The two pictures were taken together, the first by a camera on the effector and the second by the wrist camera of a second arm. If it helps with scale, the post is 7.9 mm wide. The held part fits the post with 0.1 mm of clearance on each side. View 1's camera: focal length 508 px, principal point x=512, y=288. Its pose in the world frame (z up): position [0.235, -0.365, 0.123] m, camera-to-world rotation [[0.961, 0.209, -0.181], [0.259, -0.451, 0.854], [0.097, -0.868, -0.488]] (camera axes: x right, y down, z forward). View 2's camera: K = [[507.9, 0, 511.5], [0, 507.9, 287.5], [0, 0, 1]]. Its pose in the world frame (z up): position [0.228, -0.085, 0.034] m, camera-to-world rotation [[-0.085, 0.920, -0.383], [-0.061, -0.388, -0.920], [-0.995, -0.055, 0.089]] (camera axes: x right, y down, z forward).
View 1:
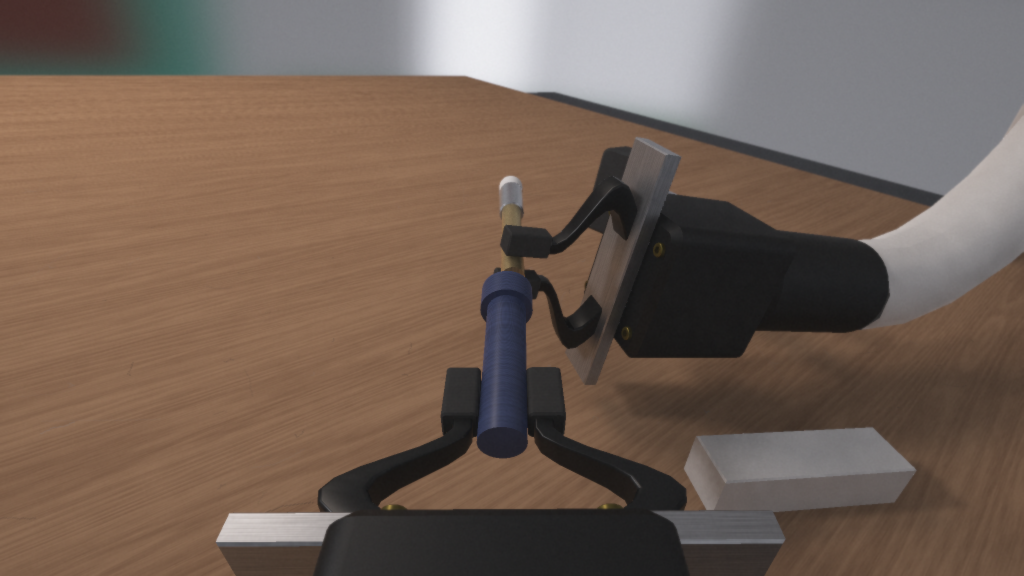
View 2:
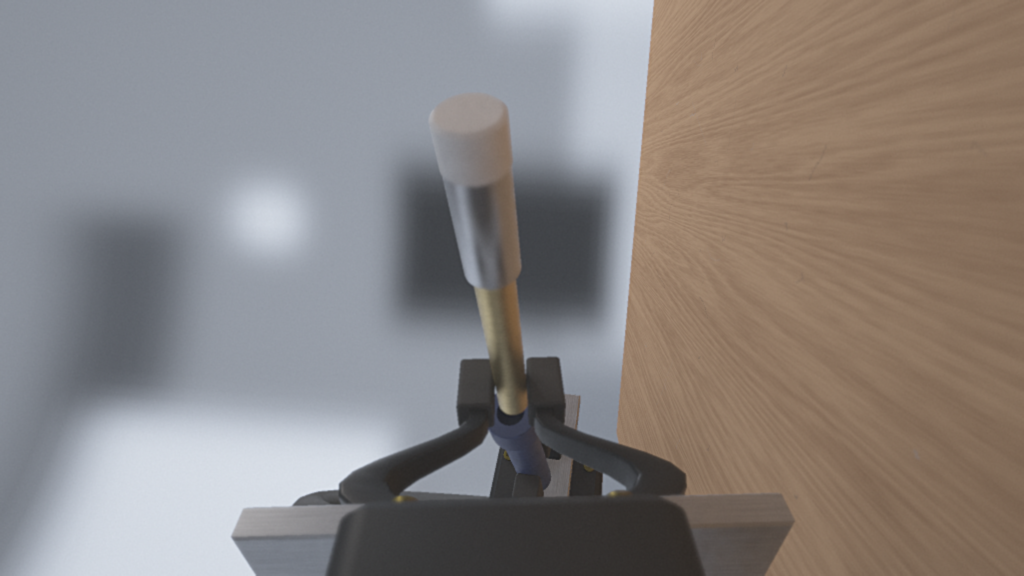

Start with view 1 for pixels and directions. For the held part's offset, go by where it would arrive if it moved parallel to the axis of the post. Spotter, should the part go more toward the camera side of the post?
No
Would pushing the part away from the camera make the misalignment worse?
No
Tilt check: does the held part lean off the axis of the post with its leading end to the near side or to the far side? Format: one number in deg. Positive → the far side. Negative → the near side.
-5.2
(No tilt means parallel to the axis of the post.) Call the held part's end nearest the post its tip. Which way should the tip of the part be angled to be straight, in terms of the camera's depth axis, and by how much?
Away from the camera, 5.2°
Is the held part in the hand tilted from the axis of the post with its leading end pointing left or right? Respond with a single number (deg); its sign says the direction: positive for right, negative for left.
+1.3
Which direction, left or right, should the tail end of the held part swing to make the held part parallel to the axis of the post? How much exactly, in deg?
1.3 degrees right
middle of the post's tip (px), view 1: x=512, y=277
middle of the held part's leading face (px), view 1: x=507, y=290
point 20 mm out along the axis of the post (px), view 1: x=513, y=311
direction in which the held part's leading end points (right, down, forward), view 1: [0.01, -0.60, 0.80]
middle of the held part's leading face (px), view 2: x=510, y=412
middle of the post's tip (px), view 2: x=513, y=400
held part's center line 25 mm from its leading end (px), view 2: x=523, y=445
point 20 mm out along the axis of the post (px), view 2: x=518, y=431
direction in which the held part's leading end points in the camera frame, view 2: [-0.17, -0.62, -0.77]
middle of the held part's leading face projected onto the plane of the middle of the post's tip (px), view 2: x=506, y=392
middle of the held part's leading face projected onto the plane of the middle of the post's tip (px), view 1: x=507, y=271
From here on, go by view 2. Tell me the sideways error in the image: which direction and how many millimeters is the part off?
Left, 1.4 mm
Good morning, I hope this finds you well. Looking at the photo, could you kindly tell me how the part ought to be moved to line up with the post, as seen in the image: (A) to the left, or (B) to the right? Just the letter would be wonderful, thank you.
B
